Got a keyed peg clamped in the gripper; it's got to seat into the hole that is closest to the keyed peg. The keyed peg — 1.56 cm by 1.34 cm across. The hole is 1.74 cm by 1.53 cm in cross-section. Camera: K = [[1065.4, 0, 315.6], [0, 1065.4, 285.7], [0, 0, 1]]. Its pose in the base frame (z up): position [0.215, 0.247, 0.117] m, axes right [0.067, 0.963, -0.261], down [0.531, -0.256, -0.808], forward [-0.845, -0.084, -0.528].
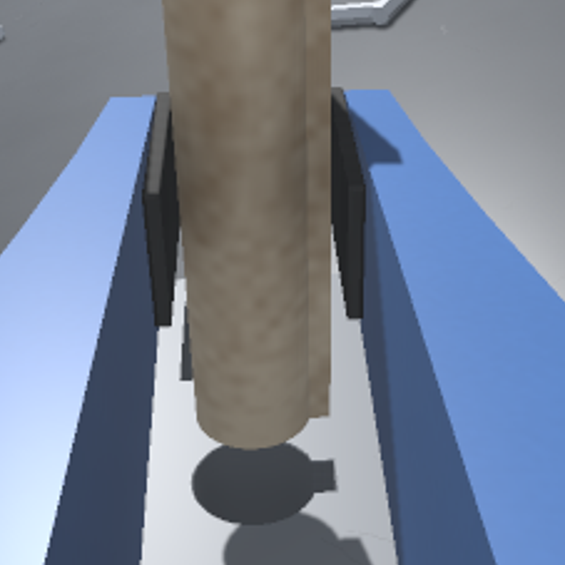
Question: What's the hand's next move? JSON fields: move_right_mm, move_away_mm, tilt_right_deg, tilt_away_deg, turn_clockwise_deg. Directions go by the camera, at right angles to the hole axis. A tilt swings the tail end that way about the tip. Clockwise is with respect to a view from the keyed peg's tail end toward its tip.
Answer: {"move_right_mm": -0.2, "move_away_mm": 0.2, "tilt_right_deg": 0, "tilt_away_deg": 0, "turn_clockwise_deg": 0}
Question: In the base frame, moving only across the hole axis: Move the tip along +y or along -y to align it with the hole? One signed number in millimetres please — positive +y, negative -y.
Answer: -0.2
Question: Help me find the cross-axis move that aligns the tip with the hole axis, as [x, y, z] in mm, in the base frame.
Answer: [-0.2, -0.2, 0.0]
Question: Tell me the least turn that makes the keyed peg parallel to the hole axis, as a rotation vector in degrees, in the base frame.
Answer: [0, 0, 0]
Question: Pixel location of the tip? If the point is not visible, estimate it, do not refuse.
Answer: (253, 411)
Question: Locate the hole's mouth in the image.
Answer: (255, 479)
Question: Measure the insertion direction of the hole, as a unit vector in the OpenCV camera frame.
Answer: [0.00, 0.85, 0.53]
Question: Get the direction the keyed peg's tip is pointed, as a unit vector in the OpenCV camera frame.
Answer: [0.00, 0.85, 0.53]
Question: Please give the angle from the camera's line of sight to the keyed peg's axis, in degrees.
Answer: 51.3°
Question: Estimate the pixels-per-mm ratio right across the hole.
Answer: 8.2
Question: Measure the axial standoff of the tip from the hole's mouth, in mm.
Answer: 10.8 mm
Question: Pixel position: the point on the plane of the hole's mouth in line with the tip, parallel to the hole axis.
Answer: (256, 480)
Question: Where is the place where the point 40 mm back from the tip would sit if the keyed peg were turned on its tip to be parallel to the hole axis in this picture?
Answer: (238, 87)
